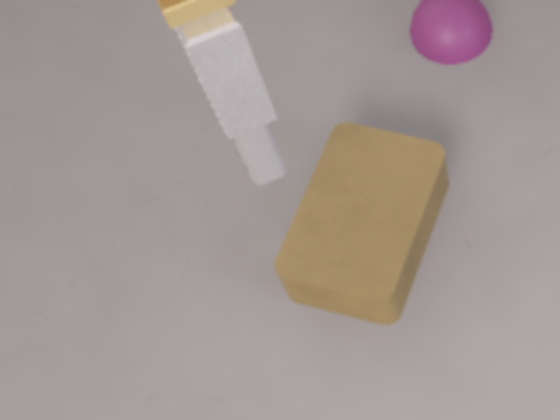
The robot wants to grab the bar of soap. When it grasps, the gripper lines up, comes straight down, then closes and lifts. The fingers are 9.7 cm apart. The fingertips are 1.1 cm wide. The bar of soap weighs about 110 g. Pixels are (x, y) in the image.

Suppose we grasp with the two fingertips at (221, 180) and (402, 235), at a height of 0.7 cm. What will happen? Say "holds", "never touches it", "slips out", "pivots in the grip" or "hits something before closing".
hits something before closing
